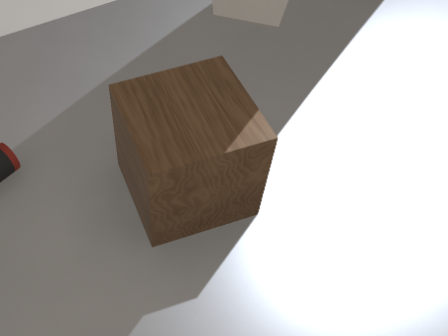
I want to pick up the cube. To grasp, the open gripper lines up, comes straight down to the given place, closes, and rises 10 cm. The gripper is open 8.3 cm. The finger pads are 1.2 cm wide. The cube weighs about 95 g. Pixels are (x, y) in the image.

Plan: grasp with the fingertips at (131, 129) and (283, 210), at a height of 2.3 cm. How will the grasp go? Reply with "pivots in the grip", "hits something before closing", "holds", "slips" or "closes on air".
hits something before closing
